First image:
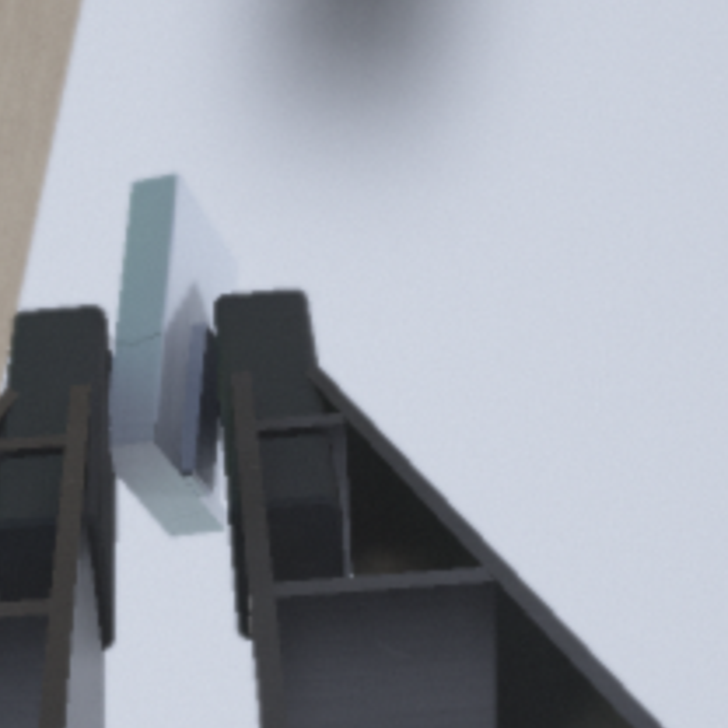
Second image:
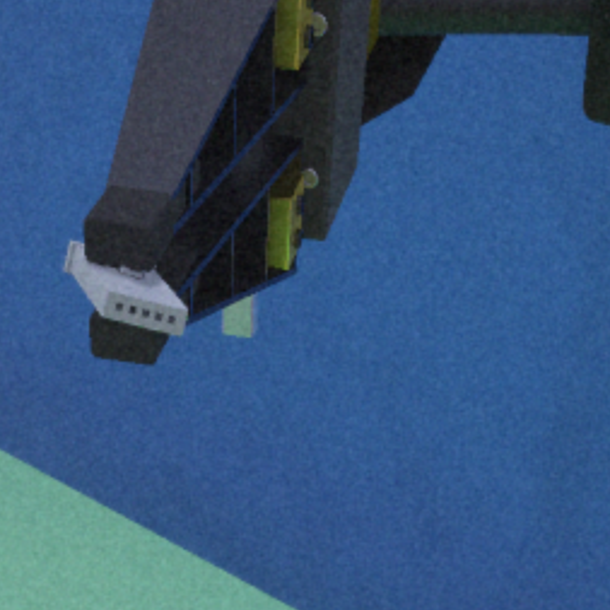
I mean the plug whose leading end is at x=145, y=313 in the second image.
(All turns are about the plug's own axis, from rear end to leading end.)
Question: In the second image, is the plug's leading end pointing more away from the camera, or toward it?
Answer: Toward
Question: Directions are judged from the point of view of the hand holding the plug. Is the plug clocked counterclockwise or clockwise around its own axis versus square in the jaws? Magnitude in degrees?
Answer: Counterclockwise, 19.0 deg
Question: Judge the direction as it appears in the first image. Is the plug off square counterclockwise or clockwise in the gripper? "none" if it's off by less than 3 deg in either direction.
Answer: Counterclockwise
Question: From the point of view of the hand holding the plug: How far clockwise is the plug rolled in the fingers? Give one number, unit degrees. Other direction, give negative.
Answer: -19.0
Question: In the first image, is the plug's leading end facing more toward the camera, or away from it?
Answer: Away
